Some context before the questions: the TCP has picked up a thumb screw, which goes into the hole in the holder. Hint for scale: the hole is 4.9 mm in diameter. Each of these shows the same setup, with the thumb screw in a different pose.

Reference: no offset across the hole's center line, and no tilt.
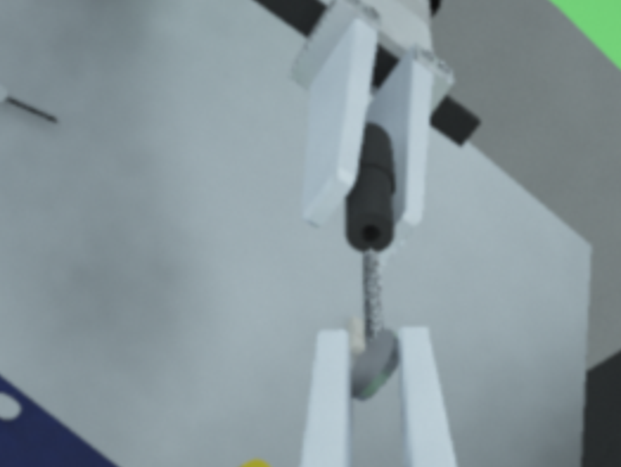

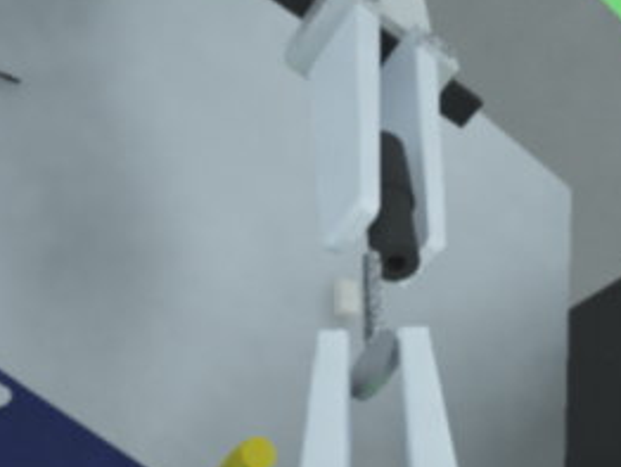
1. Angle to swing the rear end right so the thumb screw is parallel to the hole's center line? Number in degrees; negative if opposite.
+2
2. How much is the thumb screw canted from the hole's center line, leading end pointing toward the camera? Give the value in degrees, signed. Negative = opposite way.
-6

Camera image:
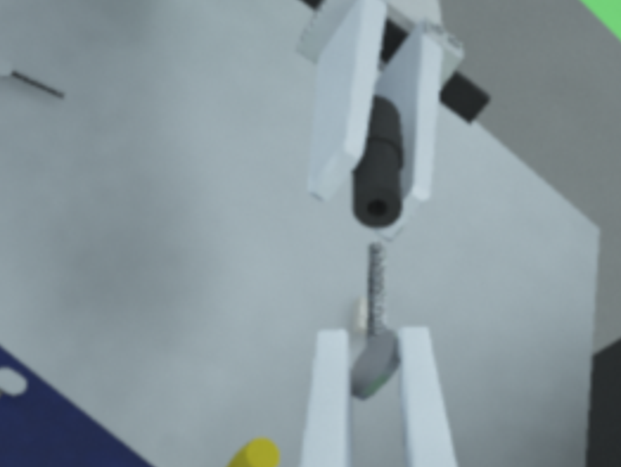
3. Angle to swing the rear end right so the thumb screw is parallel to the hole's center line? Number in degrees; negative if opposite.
+2
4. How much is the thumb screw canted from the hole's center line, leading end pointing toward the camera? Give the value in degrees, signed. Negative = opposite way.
+3

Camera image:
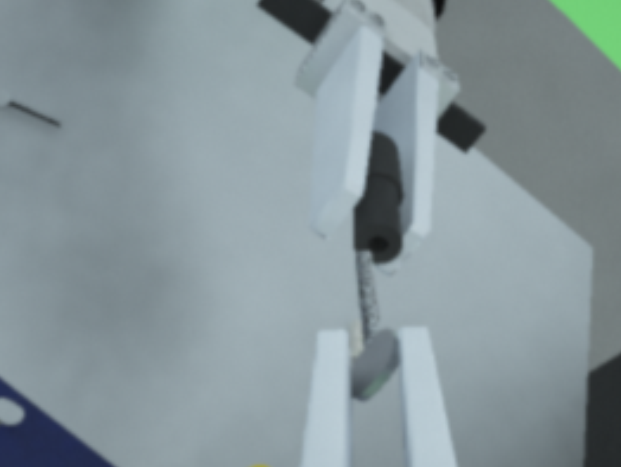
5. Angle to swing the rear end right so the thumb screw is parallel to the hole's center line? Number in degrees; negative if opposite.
-3
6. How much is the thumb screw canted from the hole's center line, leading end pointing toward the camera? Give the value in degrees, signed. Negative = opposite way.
0

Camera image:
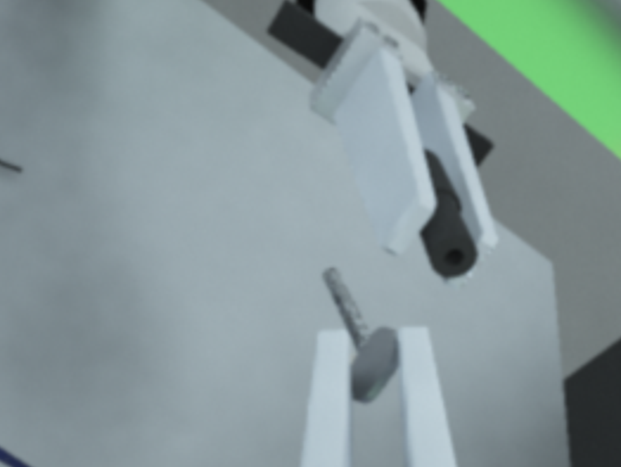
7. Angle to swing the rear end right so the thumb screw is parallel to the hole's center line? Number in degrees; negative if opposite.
-9
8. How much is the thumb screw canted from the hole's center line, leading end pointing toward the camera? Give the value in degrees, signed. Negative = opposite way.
-1

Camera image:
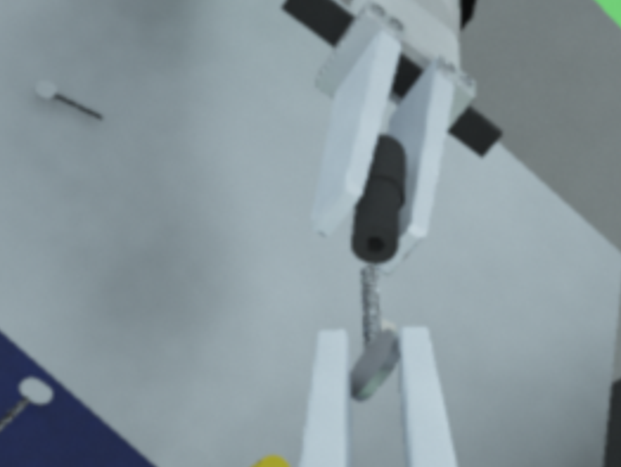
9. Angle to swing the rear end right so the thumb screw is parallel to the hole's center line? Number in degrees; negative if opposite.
-4
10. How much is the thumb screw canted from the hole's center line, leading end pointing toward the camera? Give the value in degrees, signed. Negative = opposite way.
-7

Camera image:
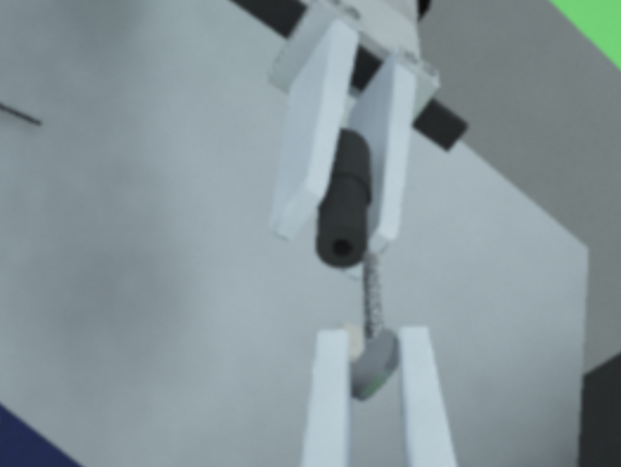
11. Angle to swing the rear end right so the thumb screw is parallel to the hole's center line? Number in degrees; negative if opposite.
0
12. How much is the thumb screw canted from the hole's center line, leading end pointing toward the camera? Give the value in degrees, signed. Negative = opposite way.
0

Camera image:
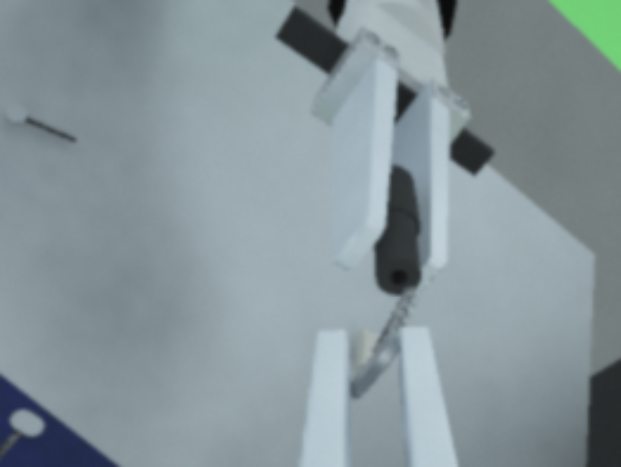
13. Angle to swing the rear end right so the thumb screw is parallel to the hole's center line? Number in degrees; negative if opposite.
+13
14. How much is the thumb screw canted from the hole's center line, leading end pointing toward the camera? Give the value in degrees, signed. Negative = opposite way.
-17
